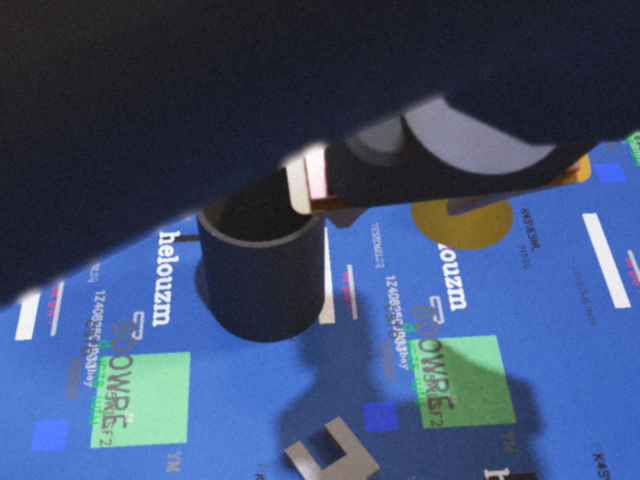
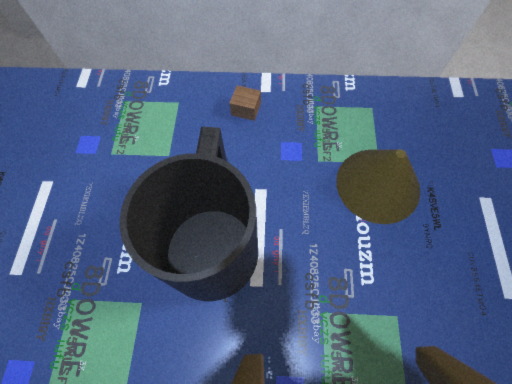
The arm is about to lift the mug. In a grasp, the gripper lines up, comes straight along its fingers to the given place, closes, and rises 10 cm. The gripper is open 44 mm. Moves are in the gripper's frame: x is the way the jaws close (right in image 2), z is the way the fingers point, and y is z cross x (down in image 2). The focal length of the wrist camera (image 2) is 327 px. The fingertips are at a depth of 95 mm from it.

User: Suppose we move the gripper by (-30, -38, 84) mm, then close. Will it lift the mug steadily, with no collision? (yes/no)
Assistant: yes
